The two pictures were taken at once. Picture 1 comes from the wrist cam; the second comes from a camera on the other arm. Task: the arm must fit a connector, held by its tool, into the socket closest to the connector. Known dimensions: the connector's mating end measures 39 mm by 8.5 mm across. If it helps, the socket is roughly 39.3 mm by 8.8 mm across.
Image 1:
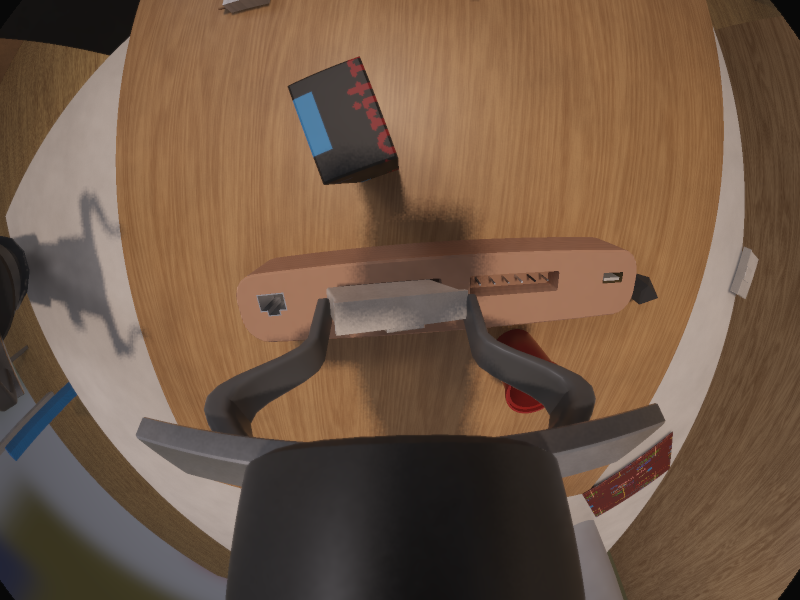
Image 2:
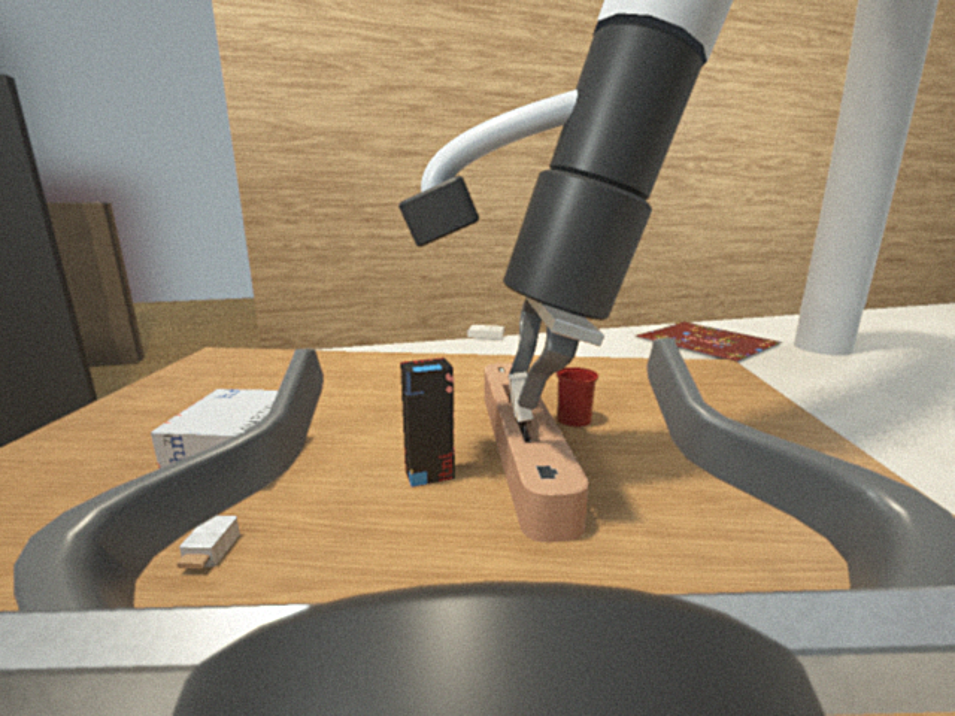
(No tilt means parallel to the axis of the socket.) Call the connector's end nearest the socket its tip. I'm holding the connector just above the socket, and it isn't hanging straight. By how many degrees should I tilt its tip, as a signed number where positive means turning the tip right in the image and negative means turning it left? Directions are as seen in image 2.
-12°

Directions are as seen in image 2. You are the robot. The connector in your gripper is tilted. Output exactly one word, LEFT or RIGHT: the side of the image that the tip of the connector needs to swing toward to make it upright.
LEFT

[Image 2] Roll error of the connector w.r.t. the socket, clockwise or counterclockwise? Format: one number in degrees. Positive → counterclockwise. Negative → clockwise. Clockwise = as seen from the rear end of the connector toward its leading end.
-5

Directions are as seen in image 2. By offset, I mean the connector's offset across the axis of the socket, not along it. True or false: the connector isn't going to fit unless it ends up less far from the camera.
False

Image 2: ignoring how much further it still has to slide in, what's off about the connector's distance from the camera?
it's too close

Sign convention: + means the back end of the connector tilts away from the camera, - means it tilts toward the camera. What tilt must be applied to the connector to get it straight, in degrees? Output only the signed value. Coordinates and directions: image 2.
-19

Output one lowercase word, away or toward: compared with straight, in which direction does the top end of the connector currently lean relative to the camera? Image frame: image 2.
away
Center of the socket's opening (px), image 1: (391, 292)
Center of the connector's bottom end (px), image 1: (381, 294)
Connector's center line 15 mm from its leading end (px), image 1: (394, 303)
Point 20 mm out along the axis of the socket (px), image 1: (389, 315)
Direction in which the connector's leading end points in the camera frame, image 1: [-0.33, -0.22, 0.92]
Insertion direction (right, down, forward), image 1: [0.01, -0.40, 0.92]
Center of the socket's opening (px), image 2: (526, 426)
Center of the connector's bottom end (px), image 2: (523, 417)
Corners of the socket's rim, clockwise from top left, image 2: (513, 413), (526, 412), (540, 442), (525, 442)
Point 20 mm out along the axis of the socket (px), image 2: (527, 395)
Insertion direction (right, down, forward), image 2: [-0.01, 0.95, 0.31]
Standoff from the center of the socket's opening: 7.9 mm
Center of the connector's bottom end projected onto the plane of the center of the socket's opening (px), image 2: (522, 429)
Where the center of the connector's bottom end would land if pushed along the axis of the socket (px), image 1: (382, 287)

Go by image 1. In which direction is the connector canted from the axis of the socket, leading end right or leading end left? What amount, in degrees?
19° left

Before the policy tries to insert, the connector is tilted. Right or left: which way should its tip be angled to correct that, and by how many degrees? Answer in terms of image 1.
Right, 19 degrees
